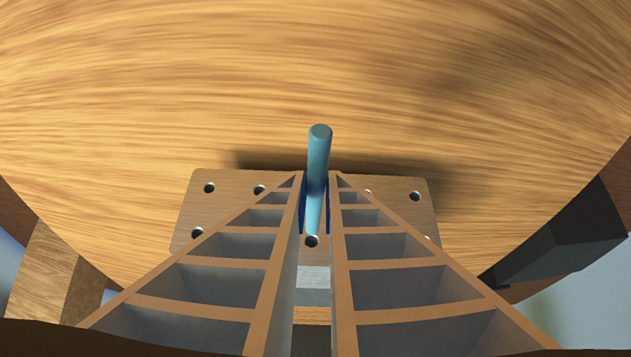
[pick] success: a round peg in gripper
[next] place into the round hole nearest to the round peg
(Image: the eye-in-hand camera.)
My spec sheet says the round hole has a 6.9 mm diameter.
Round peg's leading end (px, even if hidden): [312, 229]
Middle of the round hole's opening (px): [311, 241]
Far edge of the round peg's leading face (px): [312, 224]
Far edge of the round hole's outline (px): [311, 235]
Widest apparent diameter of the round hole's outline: 13 px
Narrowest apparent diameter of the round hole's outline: 12 px
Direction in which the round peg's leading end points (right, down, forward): [-0.04, 0.52, 0.85]
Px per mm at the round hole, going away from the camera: 1.7
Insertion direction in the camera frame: [-0.05, 0.62, 0.78]
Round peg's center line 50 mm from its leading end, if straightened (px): [317, 158]
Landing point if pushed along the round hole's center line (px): [311, 241]
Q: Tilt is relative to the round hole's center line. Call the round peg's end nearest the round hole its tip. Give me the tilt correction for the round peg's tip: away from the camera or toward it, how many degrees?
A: Toward the camera, 7°
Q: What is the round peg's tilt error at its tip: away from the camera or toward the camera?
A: The tip is off by 7° away from the camera.
